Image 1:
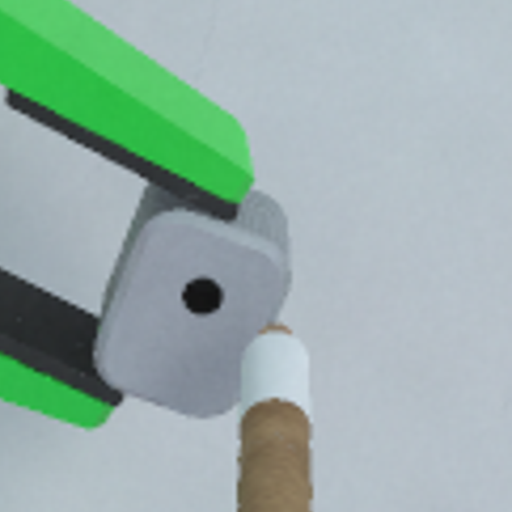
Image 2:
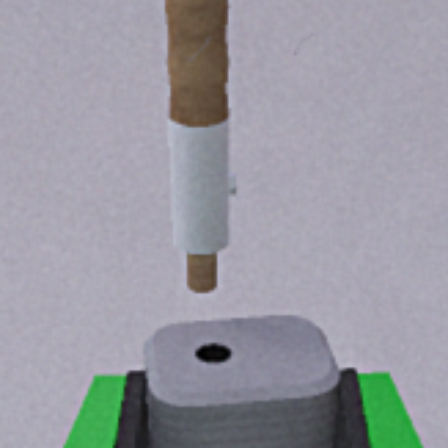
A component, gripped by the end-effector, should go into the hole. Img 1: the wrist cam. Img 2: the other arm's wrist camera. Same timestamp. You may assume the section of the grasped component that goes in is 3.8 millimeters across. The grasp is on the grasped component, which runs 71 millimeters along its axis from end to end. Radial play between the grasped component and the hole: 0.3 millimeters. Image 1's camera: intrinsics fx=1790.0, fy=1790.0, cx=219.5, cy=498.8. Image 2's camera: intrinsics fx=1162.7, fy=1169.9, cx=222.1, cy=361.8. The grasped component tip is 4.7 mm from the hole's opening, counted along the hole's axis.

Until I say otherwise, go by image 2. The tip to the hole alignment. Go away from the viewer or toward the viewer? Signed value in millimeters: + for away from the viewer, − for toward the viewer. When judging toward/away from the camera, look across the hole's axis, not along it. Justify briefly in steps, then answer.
Image 2: tip at (202, 285), hole at (213, 353)
Image 1: tip at (275, 338), hole at (202, 296)
Let g be the gap along the axis, d the offset away from image 2's camera, and s the offset to the right in image 2
s ≈ -1.3 mm
In image 2 it looks 8.5 mm out along the axis: 0.83 g + 0.55 d = 8.5
In image 1 it looks 8.1 mm across the axis (right is positive): 0.9 d - 0.43 s = 8.1
Solving: g = 4.7 mm, d = 8.4 mm
=> -8.4

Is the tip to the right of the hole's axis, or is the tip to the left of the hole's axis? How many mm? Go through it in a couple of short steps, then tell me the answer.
Tip at (202, 285), hole at (213, 353)
Gap along the axis ≈ 4.7 mm
Pushed straight in, it lands at (203, 317)
Its miss has a component of 10.0 px to the left
Scale that way ≈ 7.98 px/mm
Offset = 10.0 / 7.98 = 1.3 mm
=> Left, 1.3 mm
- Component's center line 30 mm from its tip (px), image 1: (274, 465)
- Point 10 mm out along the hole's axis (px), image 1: (200, 333)
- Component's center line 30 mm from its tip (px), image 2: (197, 53)
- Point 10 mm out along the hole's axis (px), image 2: (212, 282)
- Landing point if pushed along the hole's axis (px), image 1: (274, 321)
